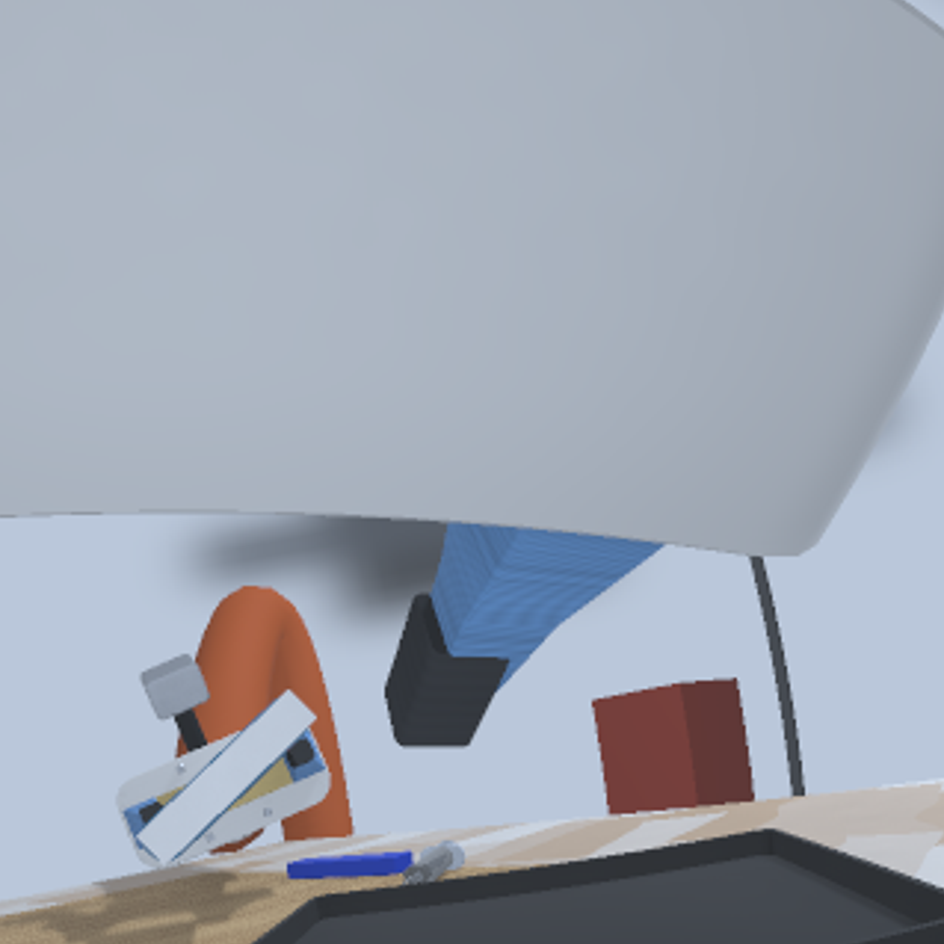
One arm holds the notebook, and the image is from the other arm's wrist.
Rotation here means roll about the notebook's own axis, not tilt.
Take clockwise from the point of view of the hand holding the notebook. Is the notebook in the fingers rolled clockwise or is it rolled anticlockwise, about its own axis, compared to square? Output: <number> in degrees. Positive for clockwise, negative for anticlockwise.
+21
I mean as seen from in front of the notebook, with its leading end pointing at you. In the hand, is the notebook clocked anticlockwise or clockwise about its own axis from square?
anticlockwise
